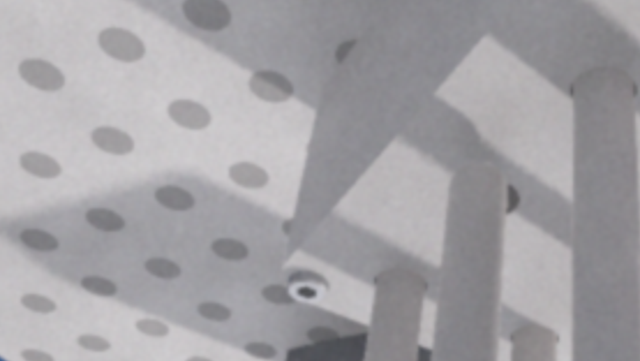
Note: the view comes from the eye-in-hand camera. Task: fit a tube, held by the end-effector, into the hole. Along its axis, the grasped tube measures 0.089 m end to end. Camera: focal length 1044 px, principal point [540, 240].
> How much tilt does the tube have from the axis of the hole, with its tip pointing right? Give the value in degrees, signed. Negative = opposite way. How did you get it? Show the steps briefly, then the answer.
Tip at [479, 168]
20 mm back along its center line: [470, 282]
If it were straight, that would be at [470, 282]
The difference has a component of 0.0 px right
At about 7.68 px/mm, that's 0.0 / 7.68 = 0.0 mm
Its tail end leans asin(0.0 / 20) = 0° that way
So: 0
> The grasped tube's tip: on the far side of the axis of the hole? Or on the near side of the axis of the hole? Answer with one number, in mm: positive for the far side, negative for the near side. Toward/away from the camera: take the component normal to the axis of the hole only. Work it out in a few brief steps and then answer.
Tip at [479, 168], hole at [490, 198]
Gap along the axis ≈ 3.0 mm
Pushed straight in, it lands at [481, 153]
Its miss has a component of 44.6 px to the near side
Scale that way ≈ 4.51 px/mm
Offset = 44.6 / 4.51 = 9.9 mm
So: -9.9
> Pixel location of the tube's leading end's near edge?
[480, 159]
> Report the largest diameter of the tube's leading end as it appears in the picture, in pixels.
26 px
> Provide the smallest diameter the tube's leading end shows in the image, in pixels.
18 px
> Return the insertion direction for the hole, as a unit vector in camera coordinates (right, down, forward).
[0.02, -0.78, 0.62]
